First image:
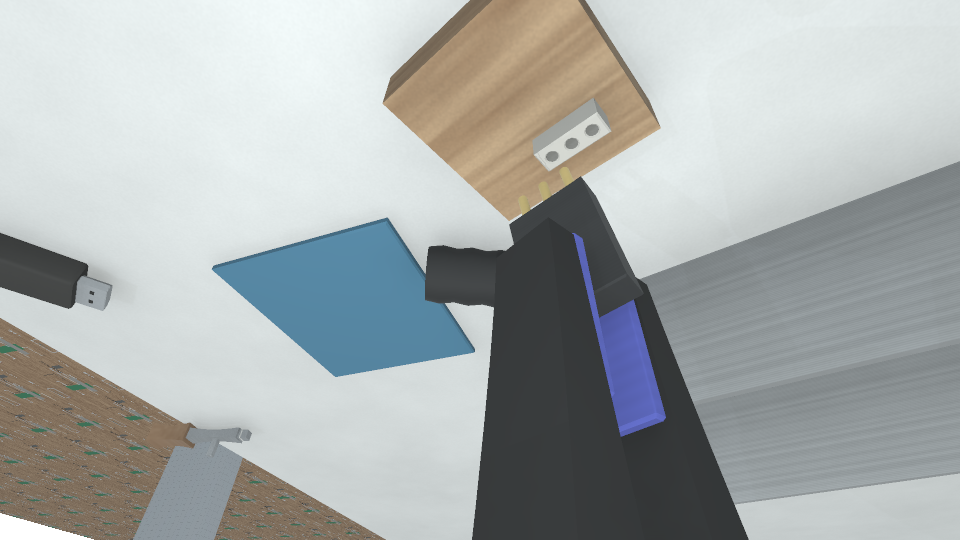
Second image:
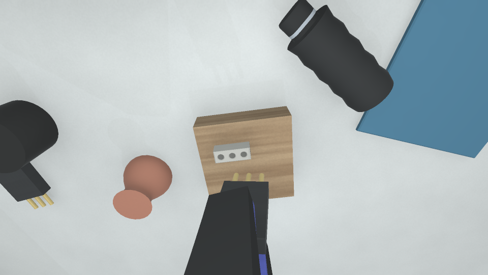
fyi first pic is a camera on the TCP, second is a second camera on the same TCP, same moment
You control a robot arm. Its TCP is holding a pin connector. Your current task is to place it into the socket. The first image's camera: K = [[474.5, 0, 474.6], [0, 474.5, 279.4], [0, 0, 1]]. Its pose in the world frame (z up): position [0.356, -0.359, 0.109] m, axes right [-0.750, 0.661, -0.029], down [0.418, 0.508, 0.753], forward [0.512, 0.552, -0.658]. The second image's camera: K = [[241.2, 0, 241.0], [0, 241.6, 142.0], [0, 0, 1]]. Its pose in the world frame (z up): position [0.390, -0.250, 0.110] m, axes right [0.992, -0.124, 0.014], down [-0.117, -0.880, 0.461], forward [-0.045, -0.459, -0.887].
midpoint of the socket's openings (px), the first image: (571, 144)
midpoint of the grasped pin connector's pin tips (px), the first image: (543, 185)
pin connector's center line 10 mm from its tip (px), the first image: (553, 215)
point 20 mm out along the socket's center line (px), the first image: (582, 204)
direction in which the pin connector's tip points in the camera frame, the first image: [-0.10, -0.70, 0.70]
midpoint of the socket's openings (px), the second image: (232, 156)
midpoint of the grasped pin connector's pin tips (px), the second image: (249, 175)
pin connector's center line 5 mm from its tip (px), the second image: (247, 182)
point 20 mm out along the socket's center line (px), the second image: (231, 184)
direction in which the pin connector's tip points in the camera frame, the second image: [0.13, -0.44, 0.89]
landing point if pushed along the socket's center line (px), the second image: (247, 159)
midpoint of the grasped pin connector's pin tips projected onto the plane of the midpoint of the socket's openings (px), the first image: (539, 153)

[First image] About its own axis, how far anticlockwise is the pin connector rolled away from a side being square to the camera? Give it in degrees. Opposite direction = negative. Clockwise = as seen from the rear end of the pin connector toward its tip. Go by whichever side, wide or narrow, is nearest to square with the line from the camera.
16.4

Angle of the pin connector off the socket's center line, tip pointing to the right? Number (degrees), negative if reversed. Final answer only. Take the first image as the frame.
-8.3

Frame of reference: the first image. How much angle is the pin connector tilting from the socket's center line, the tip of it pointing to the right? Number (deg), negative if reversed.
-8.3

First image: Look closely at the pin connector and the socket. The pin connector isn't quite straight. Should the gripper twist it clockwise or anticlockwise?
anticlockwise

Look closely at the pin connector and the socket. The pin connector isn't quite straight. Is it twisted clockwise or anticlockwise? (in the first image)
clockwise

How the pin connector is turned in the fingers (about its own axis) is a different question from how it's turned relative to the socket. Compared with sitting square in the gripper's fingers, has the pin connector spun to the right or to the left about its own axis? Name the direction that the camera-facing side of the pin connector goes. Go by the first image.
right

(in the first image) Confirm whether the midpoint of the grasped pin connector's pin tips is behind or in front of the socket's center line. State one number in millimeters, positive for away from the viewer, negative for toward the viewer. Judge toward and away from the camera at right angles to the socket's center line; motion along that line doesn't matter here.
0.6
